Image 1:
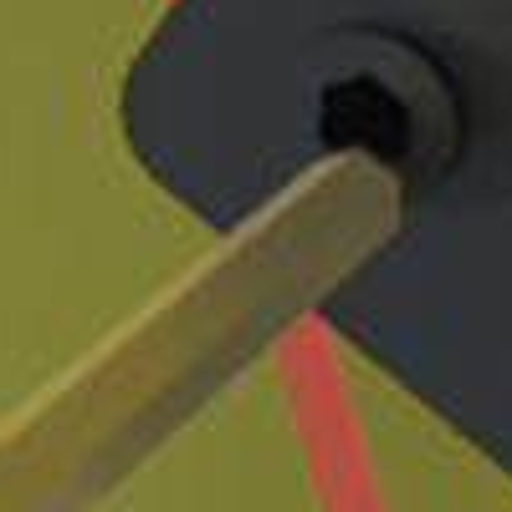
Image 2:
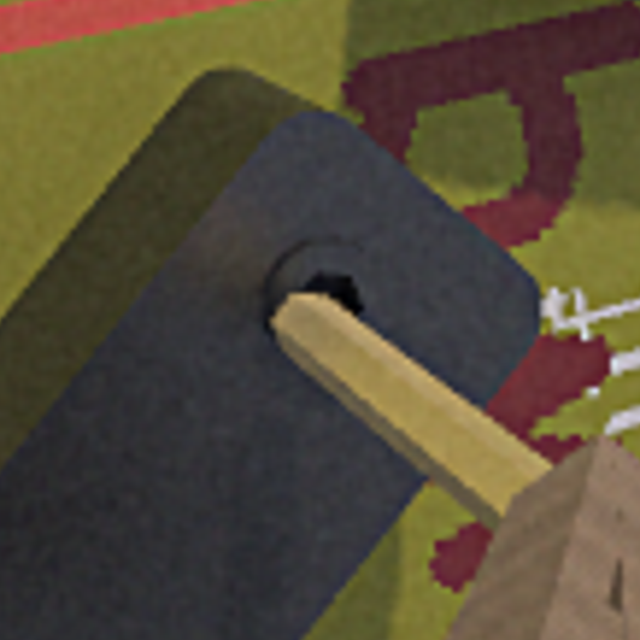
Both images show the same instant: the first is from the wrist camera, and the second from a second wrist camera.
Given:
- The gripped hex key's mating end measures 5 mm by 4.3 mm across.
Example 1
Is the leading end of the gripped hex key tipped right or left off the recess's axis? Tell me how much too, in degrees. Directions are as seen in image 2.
0°
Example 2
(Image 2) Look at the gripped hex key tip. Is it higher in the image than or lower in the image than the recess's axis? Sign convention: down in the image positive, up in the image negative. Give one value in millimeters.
0.4
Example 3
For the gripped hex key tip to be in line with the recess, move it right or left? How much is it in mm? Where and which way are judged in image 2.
Right, 2.7 mm
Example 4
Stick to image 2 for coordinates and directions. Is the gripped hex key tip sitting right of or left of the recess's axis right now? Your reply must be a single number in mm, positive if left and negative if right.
2.7
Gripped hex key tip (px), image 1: x=358, y=194
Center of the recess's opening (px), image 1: x=364, y=123
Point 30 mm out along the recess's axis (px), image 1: x=103, y=331
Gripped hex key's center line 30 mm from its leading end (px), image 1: x=93, y=422
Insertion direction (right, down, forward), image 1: [0.51, -0.20, 0.83]
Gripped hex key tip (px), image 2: x=303, y=322
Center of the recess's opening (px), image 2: x=328, y=304
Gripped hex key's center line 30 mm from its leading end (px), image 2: x=442, y=435
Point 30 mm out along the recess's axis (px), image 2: x=470, y=410
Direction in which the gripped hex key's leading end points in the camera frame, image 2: [-0.40, -0.06, 0.91]
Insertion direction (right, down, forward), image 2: [-0.40, -0.06, 0.91]
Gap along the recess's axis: 2.9 mm
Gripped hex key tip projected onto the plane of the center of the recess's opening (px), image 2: x=292, y=313
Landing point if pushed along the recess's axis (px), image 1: x=380, y=176
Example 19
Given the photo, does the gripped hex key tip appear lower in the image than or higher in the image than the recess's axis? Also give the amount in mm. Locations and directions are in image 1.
Lower, 2.6 mm
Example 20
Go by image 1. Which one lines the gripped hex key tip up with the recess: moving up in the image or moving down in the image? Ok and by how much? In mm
Up, 2.6 mm
